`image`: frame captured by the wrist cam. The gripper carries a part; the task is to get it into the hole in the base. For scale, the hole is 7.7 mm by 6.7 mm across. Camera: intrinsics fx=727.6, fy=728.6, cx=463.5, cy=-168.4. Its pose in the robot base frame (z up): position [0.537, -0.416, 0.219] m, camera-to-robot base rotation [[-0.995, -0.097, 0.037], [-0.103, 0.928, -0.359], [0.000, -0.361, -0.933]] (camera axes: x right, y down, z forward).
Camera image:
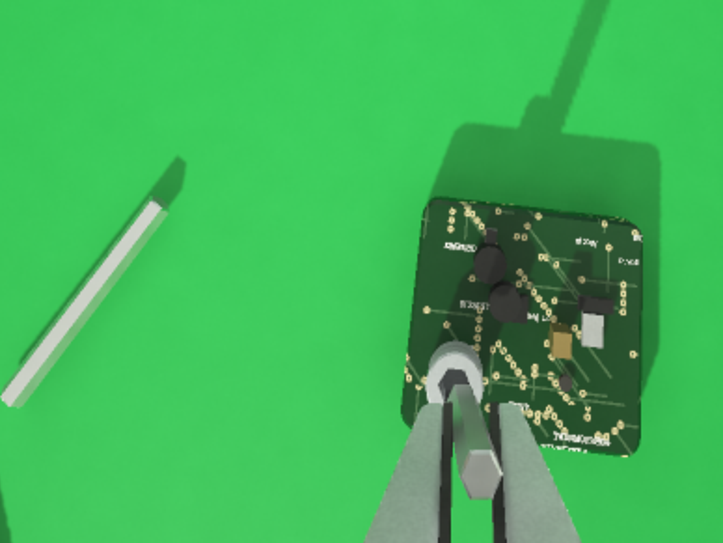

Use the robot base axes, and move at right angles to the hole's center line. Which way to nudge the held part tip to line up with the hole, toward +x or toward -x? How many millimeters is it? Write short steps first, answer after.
Move to the right ≈ -1.7 mm, along [-1.00, -0.08, 0.00]
Move further from the camera ≈ -0.5 mm, along [-0.08, 1.00, 0.00]
x: -1.7 × -1.0 + -0.5 × -0.08 = 1.7 mm
Answer: 1.7 mm +x
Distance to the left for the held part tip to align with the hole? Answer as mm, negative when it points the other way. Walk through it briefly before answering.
Leading end at (462, 400), hole at (454, 386)
Gap along the axis ≈ 7.1 mm
Pushed straight in, it lands at (462, 389)
Its miss has a component of 7.5 px to the right
Scale that way ≈ 4.41 px/mm
Offset = 7.5 / 4.41 = 1.7 mm
Answer: 1.7
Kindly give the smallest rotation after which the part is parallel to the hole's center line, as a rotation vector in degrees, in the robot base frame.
[-7, 3, 0]
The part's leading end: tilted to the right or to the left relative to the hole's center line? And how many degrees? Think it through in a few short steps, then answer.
Leading end at (462, 400)
50 mm back along its center line: (479, 470)
If it were straight, that would be at (461, 520)
The difference has a component of 17.7 px to the right
At about 6.44 px/mm, that's 17.7 / 6.44 = 2.7 mm
Its back end leans asin(2.7 / 50) = 3° that way, so its leading end points to the left
Answer: 3° left
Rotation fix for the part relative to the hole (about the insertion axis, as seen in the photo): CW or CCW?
CW
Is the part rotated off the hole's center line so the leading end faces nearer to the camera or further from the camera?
further
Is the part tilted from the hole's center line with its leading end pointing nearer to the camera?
no
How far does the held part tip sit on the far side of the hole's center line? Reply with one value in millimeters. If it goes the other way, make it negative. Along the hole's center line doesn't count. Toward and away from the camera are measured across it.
0.5
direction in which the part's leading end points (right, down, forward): [-0.06, 0.47, 0.88]
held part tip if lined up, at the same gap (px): (454, 398)
